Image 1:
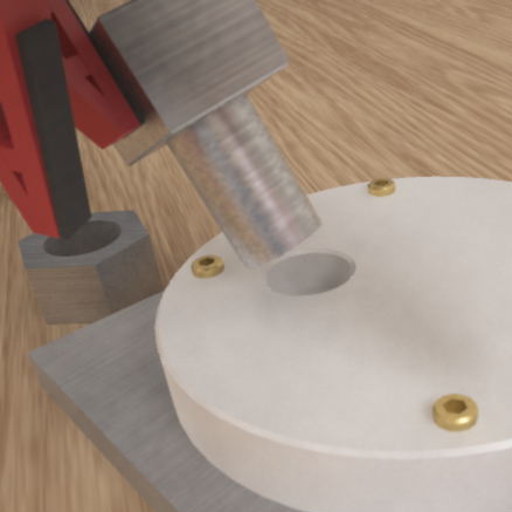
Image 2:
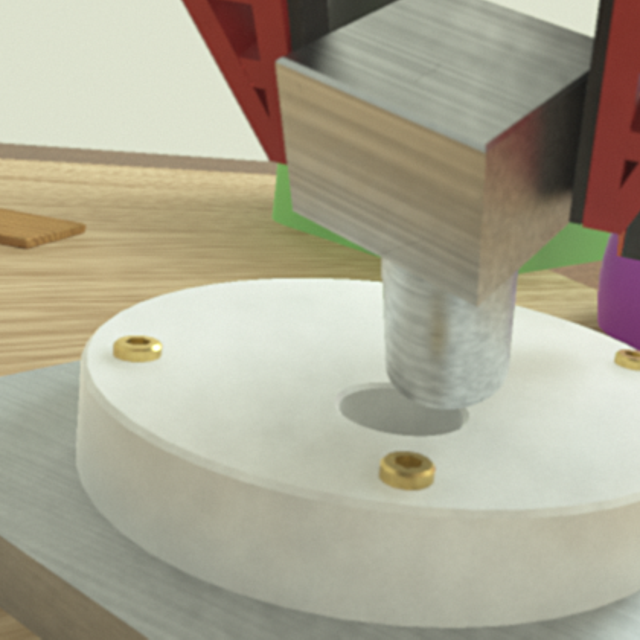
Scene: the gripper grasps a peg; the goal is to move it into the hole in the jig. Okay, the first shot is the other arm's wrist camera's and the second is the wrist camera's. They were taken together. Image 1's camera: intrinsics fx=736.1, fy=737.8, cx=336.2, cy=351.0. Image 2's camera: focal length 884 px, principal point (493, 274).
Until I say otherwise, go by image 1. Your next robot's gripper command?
Tilt the peg's upper end 23° right and 17° toward the camera, pivoting on its leading end. Shift the peg 4.2 mm right and 4.2 mm away from the camera. Then slide it straight in.
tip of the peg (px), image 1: (284, 245)
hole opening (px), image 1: (308, 270)
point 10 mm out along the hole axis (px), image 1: (302, 227)
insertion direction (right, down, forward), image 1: [0.10, 0.81, 0.58]
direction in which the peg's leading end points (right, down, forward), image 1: [0.50, 0.81, 0.31]
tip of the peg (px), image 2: (447, 361)
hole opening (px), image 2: (402, 407)
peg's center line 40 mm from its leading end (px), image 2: (454, 115)
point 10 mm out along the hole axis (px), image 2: (411, 342)
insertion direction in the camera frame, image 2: [-0.16, 0.96, 0.22]
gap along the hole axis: 8.7 mm
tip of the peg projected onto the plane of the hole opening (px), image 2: (438, 418)
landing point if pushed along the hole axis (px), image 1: (290, 283)
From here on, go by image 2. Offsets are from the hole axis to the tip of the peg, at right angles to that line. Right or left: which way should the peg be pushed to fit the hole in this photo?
It should be pushed to the left.
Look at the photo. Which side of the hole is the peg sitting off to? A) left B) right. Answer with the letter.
B
